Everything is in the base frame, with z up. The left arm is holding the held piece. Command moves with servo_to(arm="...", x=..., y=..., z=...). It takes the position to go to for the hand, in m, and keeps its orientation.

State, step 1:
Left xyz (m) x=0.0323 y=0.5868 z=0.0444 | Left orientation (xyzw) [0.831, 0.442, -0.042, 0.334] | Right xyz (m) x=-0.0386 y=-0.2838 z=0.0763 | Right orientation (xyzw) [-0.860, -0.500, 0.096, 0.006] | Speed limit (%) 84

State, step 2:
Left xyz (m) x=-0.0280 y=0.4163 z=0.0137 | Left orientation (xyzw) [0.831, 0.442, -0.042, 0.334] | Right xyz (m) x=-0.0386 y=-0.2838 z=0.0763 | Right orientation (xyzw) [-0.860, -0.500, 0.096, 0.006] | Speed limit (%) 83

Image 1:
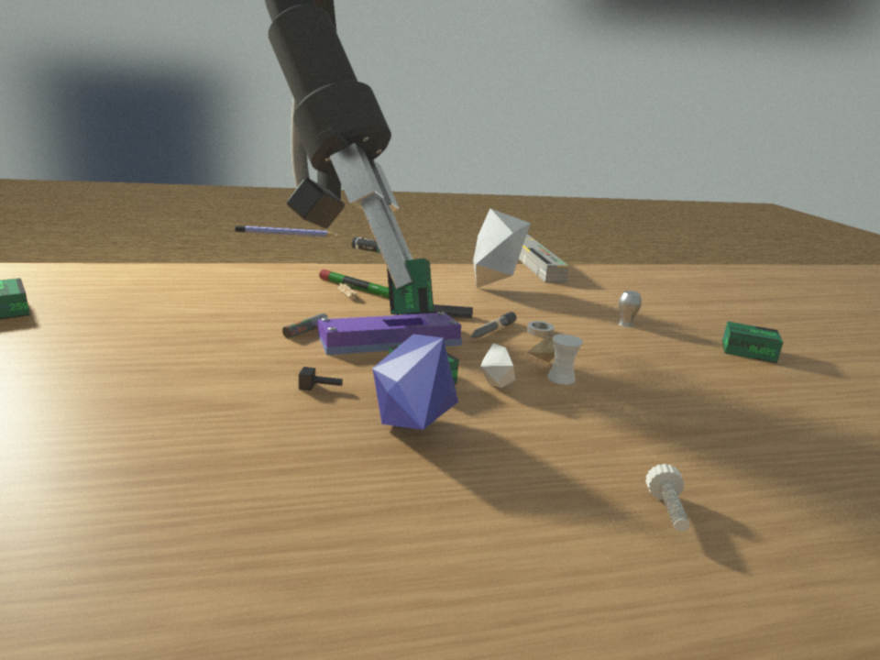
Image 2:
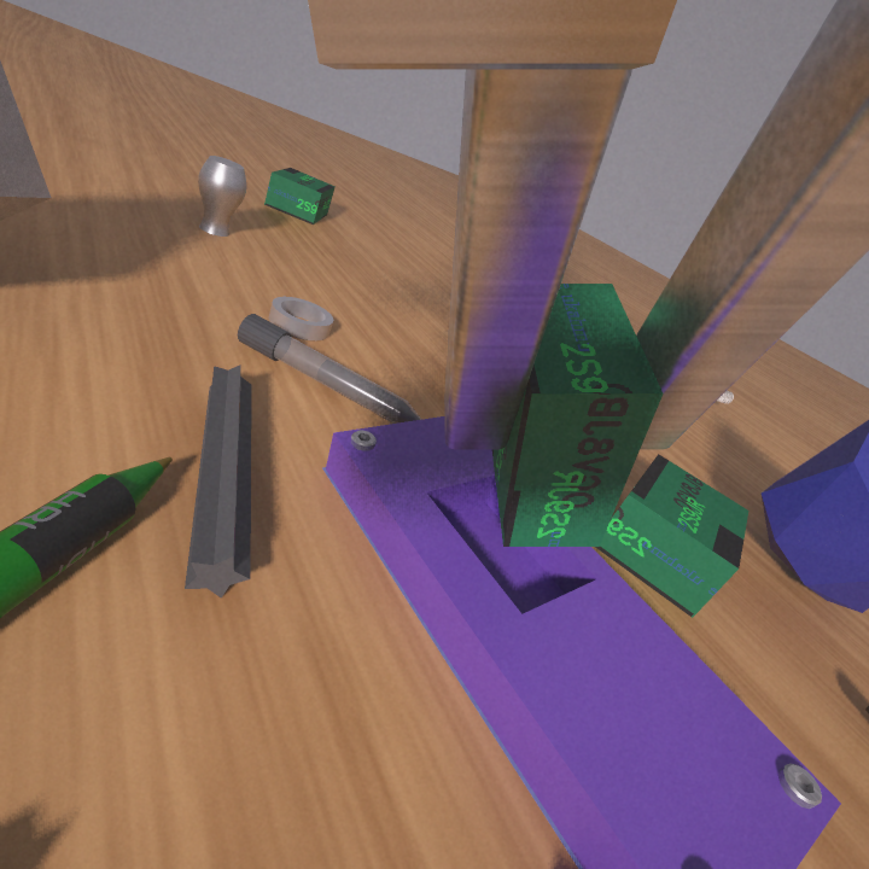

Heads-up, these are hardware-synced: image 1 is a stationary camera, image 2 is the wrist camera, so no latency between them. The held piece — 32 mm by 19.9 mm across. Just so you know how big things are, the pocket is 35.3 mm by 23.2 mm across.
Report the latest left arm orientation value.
[0.831, 0.442, -0.042, 0.334]
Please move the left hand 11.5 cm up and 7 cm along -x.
servo_to(arm="left", x=-0.0980, y=0.4163, z=0.1287)
